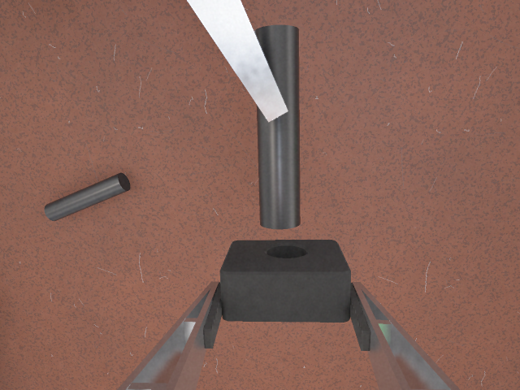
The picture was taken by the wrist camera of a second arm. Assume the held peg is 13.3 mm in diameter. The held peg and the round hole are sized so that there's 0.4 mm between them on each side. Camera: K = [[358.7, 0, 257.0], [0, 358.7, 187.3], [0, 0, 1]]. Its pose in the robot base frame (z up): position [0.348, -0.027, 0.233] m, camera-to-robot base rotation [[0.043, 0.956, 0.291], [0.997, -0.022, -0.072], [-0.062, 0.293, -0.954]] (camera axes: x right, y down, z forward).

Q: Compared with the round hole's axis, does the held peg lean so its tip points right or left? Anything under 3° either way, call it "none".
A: none
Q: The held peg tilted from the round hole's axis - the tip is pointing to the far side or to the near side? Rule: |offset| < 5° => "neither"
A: neither
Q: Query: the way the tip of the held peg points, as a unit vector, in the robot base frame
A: [0.99, -0.01, 0.12]
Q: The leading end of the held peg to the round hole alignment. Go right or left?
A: Right
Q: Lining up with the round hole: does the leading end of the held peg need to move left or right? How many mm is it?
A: Right, 2.1 mm
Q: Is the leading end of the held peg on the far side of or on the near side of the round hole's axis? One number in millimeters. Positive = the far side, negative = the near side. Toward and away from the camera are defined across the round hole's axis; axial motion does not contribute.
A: -6.7
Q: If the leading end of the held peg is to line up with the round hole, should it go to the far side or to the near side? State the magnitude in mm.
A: Far side, 6.7 mm
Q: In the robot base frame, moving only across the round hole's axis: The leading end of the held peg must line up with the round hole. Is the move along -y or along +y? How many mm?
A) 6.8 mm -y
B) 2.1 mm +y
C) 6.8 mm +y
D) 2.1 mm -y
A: B
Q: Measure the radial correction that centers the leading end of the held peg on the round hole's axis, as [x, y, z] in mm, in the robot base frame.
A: [0.8, 2.1, -6.6]
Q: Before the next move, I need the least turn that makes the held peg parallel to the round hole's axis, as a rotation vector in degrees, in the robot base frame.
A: [0, 0, 0]
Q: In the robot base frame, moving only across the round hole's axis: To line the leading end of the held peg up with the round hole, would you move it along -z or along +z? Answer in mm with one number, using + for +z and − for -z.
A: -6.6
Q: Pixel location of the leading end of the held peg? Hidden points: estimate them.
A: (280, 223)
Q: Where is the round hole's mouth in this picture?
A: (286, 249)
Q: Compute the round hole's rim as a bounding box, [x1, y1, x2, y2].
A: [266, 243, 306, 257]
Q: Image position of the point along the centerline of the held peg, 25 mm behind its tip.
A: (278, 146)
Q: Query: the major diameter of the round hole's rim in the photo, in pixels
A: 40 px
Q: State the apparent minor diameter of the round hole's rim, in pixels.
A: 14 px
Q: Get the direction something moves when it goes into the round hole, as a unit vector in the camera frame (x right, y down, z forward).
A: [0.03, 0.98, 0.18]
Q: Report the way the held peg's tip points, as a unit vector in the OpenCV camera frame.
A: [0.03, 0.98, 0.18]
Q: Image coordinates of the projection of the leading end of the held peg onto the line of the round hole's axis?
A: (286, 218)
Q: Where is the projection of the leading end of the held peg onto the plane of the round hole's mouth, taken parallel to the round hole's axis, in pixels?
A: (280, 256)
